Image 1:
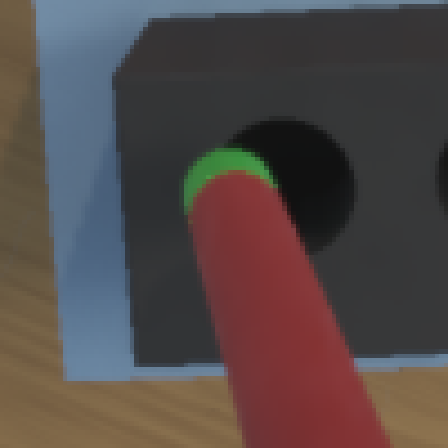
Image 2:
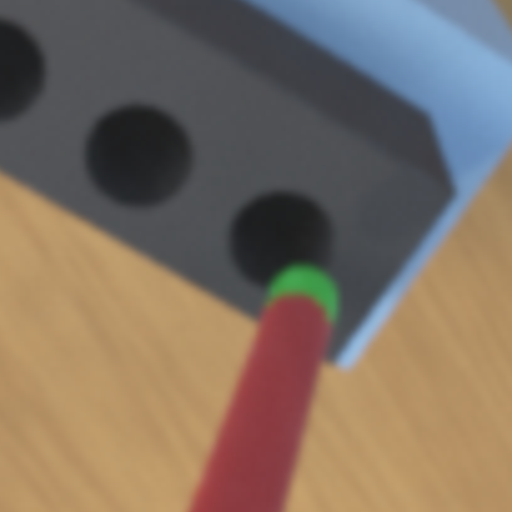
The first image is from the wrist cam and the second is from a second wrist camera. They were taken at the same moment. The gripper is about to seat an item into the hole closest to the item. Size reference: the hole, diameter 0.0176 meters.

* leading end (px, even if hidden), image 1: [228, 191]
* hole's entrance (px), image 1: [283, 189]
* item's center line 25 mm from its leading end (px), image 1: [245, 244]
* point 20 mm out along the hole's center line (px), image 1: [275, 231]
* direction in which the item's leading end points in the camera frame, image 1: [-0.15, -0.11, 0.98]
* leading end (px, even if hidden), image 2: [304, 297]
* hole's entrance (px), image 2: [281, 241]
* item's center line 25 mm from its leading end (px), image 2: [286, 355]
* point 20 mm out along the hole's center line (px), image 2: [282, 290]
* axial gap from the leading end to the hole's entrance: 10.7 mm
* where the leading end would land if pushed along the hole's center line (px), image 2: [303, 271]
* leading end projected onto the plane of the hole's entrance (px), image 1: [233, 171]
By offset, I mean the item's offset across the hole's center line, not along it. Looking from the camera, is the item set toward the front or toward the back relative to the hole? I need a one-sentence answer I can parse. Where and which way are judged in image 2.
It is set toward the back.
